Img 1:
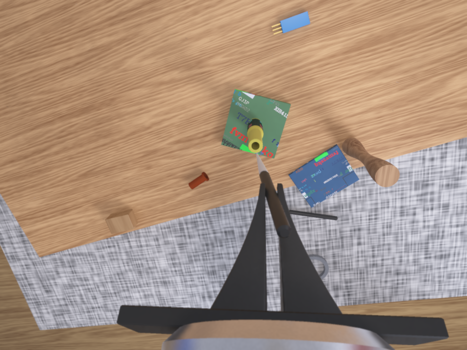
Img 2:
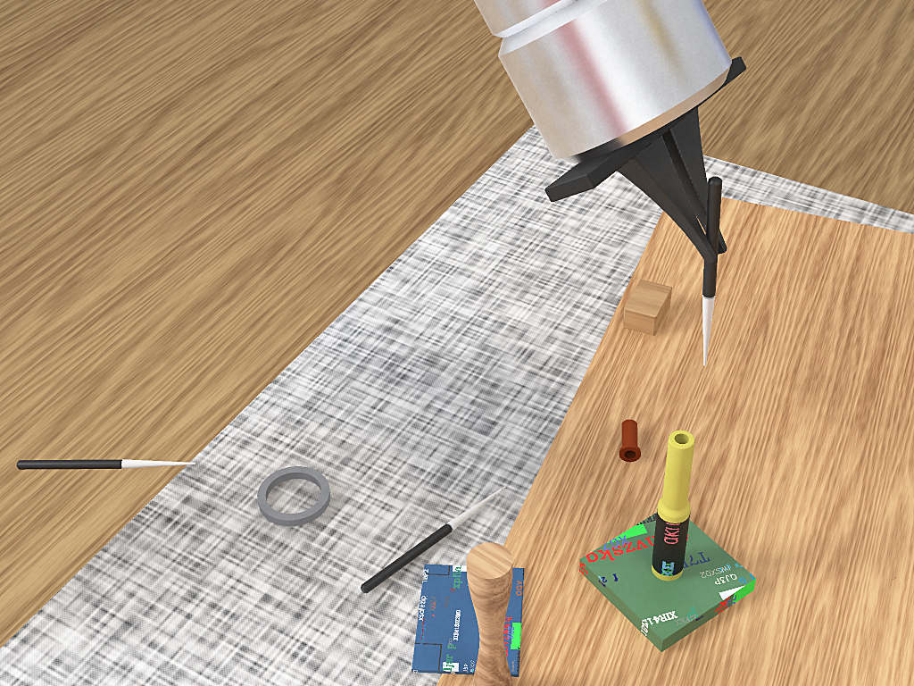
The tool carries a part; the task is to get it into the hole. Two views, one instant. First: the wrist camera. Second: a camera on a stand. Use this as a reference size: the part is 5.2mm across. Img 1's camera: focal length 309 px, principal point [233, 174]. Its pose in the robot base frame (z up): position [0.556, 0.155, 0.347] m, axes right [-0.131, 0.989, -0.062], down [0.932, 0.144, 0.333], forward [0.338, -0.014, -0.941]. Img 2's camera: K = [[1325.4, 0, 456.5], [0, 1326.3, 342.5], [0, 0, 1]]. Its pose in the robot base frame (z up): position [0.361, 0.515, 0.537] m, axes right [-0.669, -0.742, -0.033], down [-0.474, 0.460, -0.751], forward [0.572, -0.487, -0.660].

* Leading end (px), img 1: [256, 153]
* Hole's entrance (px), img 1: [255, 145]
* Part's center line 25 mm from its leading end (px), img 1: [260, 165]
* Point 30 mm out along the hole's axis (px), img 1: [255, 156]
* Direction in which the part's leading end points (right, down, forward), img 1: [-0.03, -0.34, 0.94]
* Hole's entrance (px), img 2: [681, 438]
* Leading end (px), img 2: [704, 364]
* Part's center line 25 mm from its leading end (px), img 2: [707, 323]
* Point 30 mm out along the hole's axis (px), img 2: [687, 391]
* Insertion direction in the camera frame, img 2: [0.03, 0.75, 0.66]
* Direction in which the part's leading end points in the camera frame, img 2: [0.09, 0.70, 0.70]
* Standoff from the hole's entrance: 50.0 mm
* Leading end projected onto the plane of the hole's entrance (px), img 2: [694, 446]
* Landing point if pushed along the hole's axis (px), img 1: [256, 137]

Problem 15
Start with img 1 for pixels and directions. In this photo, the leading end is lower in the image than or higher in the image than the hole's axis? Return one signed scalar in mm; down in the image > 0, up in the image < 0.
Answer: -7.3

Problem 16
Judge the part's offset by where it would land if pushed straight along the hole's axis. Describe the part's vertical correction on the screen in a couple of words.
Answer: Move it down

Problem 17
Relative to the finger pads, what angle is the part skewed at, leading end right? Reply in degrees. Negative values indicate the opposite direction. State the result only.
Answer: -5

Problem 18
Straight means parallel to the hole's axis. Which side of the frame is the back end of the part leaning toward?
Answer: Right
